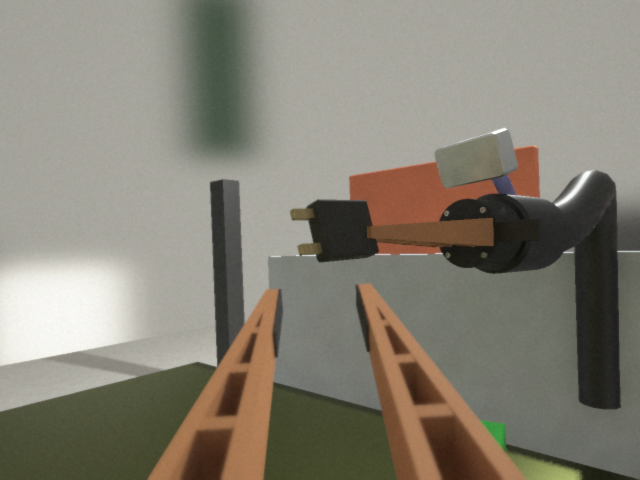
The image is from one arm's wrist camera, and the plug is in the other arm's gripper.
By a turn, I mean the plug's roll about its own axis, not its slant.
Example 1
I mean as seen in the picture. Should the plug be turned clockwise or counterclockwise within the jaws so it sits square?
Clockwise

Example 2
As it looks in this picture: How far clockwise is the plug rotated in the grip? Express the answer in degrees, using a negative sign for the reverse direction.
-15
